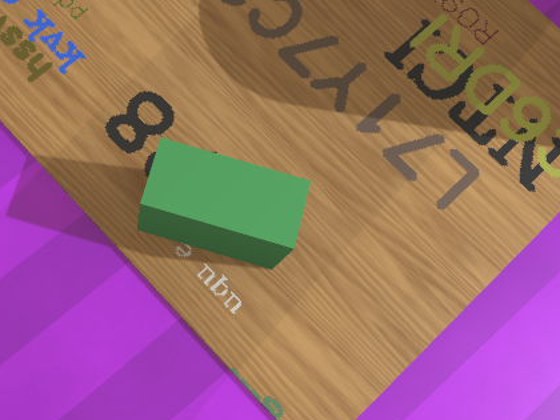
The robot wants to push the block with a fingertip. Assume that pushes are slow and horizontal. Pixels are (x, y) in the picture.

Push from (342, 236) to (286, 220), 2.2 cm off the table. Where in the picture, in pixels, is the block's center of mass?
(219, 206)

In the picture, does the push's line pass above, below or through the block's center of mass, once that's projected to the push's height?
Through it

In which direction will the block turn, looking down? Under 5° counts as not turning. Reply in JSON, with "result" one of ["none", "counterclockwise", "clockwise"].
{"result": "none"}
